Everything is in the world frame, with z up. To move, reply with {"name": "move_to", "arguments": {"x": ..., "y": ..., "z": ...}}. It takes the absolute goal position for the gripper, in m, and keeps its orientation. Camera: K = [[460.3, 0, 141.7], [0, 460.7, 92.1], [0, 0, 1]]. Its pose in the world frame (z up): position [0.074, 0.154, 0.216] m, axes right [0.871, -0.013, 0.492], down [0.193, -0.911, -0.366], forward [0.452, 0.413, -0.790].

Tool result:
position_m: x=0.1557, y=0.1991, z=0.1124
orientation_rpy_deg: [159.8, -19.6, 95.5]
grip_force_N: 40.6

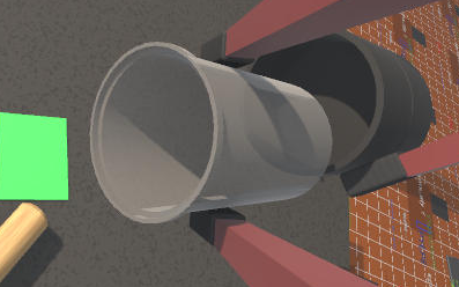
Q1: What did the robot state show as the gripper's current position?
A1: x=0.1557, y=0.1991, z=0.1124
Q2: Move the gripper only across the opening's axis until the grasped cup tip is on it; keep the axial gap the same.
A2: {"name": "move_to", "arguments": {"x": 0.1551, "y": 0.2122, "z": 0.1200}}
